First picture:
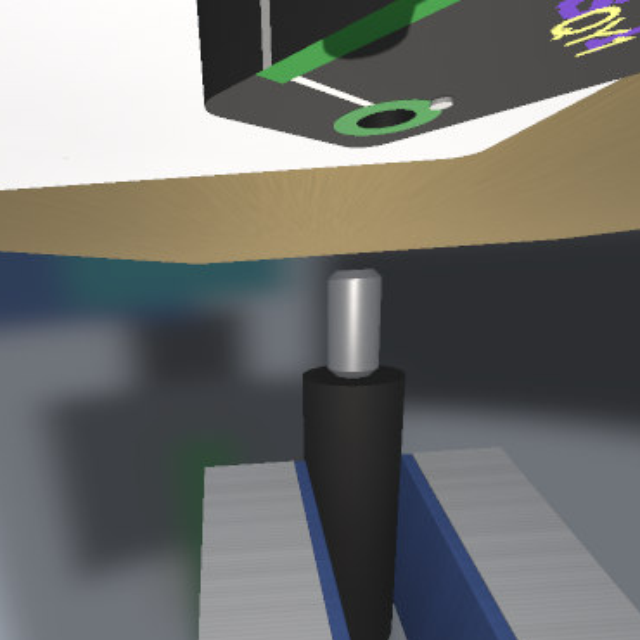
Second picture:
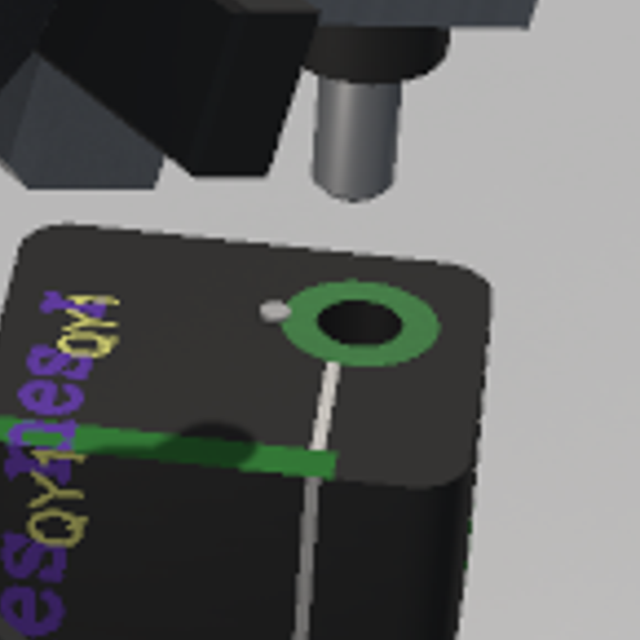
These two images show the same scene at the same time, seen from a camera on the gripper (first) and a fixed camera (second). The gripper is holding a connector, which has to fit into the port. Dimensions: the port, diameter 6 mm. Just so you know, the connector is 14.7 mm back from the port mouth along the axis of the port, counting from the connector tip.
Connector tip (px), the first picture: [354, 269]
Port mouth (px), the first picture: [386, 119]
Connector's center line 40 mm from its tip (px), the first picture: [349, 589]
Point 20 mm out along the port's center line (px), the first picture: [379, 314]
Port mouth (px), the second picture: [359, 323]
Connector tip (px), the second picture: [352, 186]
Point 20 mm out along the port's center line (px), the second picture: [379, 68]
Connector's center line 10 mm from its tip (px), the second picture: [362, 55]
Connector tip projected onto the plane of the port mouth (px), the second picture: [337, 375]
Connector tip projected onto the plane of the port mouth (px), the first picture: [357, 103]
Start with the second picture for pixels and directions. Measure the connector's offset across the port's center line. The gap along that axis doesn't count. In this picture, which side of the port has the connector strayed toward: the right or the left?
It has strayed toward the left.
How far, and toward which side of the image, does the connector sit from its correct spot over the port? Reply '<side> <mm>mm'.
left 1.2mm
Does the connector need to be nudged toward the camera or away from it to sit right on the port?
Away from it
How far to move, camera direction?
6.6 mm away from the camera.
